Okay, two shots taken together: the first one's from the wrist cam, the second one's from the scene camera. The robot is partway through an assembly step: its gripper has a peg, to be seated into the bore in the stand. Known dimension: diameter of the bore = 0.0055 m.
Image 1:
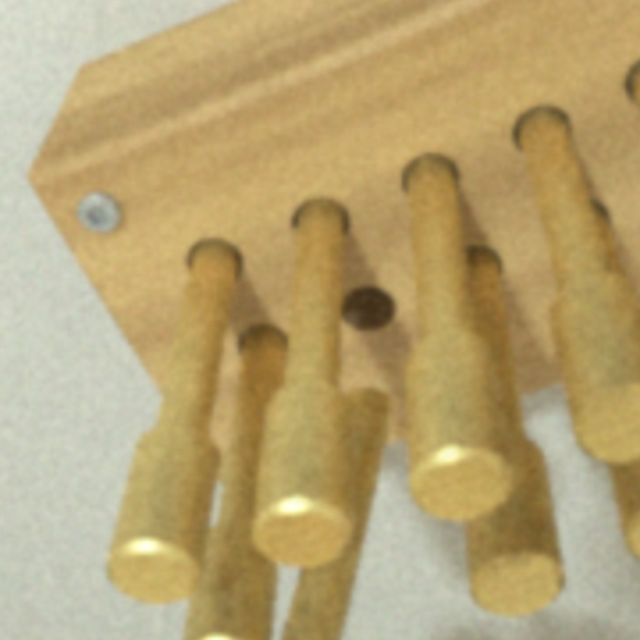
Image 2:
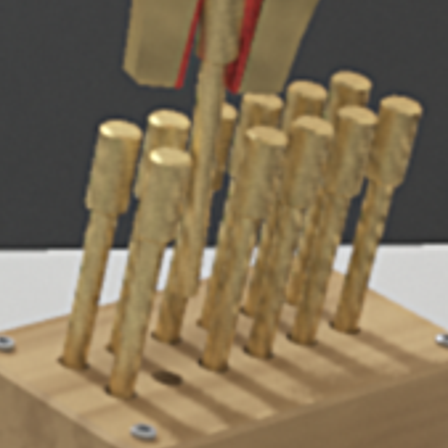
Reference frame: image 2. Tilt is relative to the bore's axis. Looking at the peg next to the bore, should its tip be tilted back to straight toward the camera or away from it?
Its tip should be tilted back toward the camera.
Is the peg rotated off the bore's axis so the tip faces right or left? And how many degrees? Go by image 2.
4 degrees right
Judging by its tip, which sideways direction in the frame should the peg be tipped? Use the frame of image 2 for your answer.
Left
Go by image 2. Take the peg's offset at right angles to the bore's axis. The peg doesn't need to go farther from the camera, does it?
No, it doesn't.
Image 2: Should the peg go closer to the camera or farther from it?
Closer
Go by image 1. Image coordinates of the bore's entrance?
(368, 309)
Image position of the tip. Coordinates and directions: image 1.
(369, 404)
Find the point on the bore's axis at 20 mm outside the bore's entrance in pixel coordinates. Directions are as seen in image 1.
(368, 440)
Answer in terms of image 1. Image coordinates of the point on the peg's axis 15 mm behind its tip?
(337, 537)
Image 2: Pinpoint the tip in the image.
(185, 290)
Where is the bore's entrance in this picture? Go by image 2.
(167, 378)
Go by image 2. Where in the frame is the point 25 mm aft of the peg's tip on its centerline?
(202, 163)
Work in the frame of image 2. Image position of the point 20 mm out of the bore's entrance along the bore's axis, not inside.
(192, 270)
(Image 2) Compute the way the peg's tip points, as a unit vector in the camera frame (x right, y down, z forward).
[0.00, 0.77, 0.64]
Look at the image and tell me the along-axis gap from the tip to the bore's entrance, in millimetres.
16
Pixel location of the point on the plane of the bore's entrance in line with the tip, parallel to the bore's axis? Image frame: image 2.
(166, 376)
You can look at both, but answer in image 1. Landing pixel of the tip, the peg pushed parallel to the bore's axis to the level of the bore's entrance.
(368, 302)
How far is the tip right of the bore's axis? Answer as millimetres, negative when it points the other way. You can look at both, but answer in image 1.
0
